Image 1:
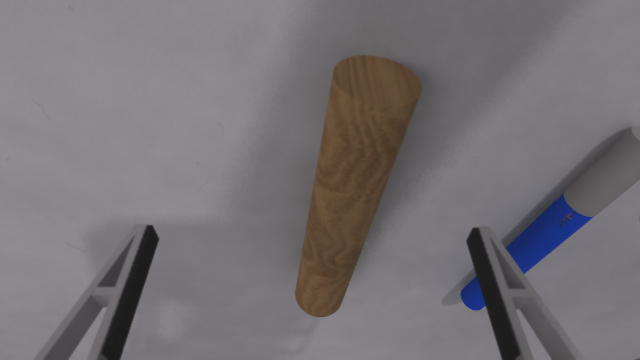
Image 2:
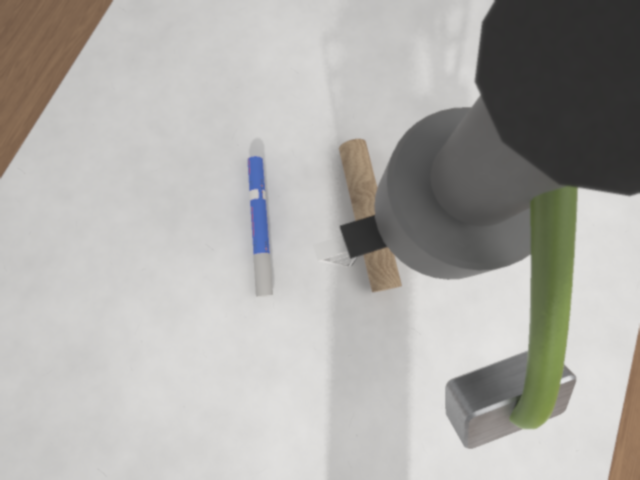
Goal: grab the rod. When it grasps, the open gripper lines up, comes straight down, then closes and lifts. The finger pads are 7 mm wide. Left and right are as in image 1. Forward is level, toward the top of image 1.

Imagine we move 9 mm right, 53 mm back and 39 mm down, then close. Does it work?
Yes.

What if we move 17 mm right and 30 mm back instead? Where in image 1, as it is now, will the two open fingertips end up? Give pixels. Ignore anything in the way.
(227, 278) and (491, 280)

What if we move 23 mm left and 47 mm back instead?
(135, 300) and (379, 301)

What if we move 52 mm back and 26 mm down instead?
(207, 251) and (422, 252)

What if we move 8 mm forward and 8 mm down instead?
(155, 193) and (469, 196)

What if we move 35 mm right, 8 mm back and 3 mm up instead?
(270, 252) and (571, 254)

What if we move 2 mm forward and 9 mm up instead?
(145, 254) and (478, 256)
